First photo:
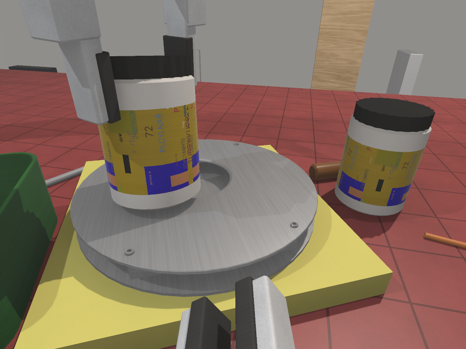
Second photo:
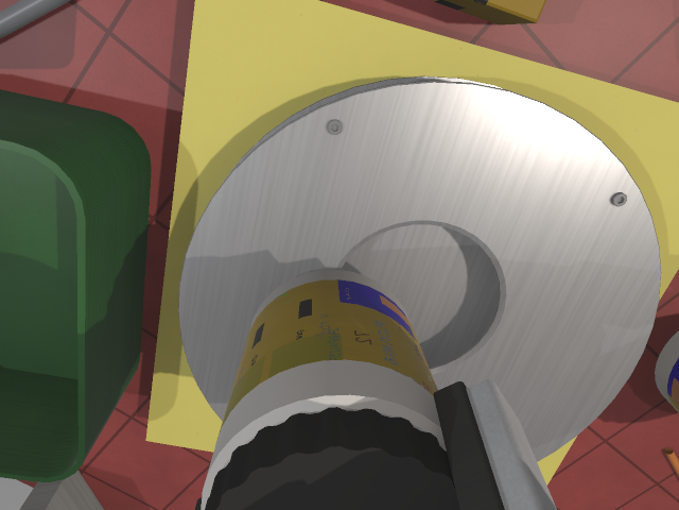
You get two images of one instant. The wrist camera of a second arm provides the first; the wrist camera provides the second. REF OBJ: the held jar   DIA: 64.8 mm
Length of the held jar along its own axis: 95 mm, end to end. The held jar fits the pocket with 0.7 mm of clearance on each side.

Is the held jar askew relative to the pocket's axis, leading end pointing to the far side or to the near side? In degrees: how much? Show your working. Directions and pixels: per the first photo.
Leading end at (157,190)
50 mm back along its center line: (149,125)
If it were straight, that would be at (150,127)
The difference has a component of 2.8 px to the far side
At about 0.49 px/mm, that's 2.8 / 0.49 = 5.7 mm
Its tail end leans asin(5.7 / 50) = 7° that way, so its leading end points to the near side
Answer: near side, 7°

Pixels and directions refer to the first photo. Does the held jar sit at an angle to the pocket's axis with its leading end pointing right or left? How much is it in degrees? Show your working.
Leading end at (157,190)
50 mm back along its center line: (149,125)
If it were straight, that would be at (150,127)
The difference has a component of 0.5 px left
At about 1.52 px/mm, that's 0.5 / 1.52 = 0.3 mm
Its tail end leans asin(0.3 / 50) = 0° that way
Answer: 0°

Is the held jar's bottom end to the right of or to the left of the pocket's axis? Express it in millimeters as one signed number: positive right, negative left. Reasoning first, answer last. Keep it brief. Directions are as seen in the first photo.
Leading end at (157,190), pocket at (191,176)
Gap along the axis ≈ 3.6 mm
Pushed straight in, it lands at (158,194)
Its miss has a component of 34.3 px left
Scale that way ≈ 1.26 px/mm
Offset = 34.3 / 1.26 = 27.2 mm
Answer: -27.2

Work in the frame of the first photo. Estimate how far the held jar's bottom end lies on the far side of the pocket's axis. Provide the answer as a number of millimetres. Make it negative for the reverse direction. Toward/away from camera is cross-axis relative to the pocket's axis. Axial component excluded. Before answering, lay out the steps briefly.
The first photo: leading end at (157,190), pocket at (191,176)
The second photo: leading end at (331,344), pocket at (416,304)
Let g be the gap along the axis, d the offset away from the first photo's camera, and s the offset to the right in the first photo
s ≈ -27.2 mm
In the first photo it looks -9.6 mm out along the axis: 0.88 g + 0.48 d + 0.03 s = -9.6
In the second photo it looks 5.6 mm out along the axis: 0.53 g - 0.69 d + 0.49 s = 5.6
Solving: g = 3.5 mm, d = -24.7 mm
Answer: -24.7
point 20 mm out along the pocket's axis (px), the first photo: (190,154)
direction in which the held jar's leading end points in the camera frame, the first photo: [0.01, 0.92, 0.38]
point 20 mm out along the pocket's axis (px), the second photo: (425,333)
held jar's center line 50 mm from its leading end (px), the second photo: (335,427)
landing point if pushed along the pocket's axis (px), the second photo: (331,339)
